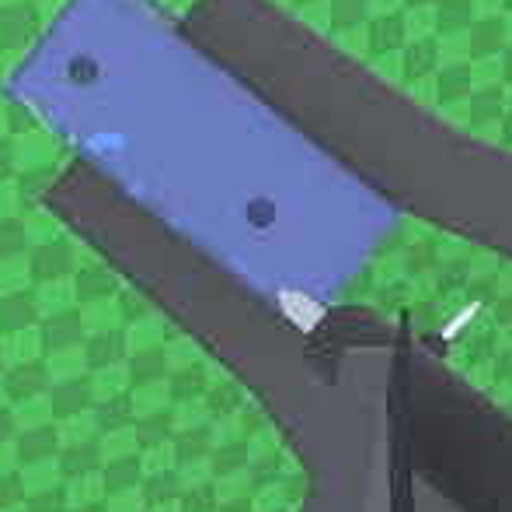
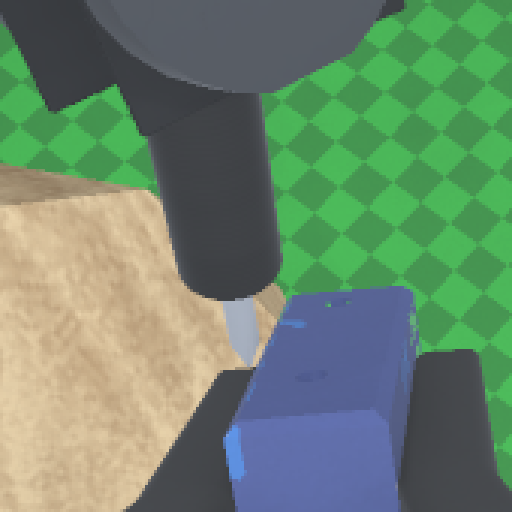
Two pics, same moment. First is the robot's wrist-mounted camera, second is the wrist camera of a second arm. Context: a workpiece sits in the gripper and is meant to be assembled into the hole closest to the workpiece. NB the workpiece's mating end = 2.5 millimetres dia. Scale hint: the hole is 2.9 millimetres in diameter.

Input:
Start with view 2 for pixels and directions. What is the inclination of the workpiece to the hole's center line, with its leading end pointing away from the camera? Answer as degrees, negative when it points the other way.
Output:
34

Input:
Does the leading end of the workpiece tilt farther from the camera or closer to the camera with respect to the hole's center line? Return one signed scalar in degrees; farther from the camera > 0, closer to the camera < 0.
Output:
34

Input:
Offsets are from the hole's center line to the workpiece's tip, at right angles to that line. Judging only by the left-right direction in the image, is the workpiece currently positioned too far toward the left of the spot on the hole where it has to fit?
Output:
Yes

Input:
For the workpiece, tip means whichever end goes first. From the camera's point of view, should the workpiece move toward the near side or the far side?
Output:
Toward the far side.
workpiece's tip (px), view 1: (279, 291)
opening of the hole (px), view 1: (260, 212)
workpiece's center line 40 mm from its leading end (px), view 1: (488, 466)
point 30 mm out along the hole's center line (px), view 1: (207, 235)
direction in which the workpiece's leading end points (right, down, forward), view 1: [-0.50, -0.30, 0.81]
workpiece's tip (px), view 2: (249, 366)
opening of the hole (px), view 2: (311, 376)
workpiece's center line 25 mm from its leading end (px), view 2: (213, 171)
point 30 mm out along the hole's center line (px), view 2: (262, 56)
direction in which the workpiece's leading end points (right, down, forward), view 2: [-0.10, 0.60, 0.80]
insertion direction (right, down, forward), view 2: [0.07, 0.93, 0.35]
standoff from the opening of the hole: 4 mm
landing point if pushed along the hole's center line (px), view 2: (256, 406)
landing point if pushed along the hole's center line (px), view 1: (285, 287)

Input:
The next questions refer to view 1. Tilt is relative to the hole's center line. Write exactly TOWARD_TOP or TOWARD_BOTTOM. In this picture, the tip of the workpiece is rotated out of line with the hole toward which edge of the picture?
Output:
TOWARD_TOP

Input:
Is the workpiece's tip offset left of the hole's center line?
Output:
no

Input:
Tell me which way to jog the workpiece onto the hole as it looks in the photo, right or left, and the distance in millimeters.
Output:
Left, 2 millimeters
